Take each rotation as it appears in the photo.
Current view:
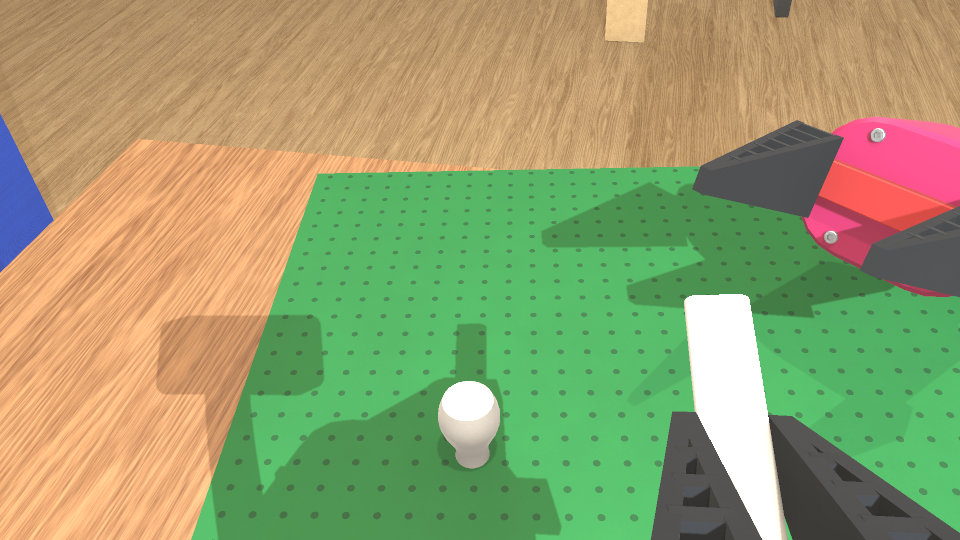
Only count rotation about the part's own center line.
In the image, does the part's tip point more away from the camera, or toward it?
away
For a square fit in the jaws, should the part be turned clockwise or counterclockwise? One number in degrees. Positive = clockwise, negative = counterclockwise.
4
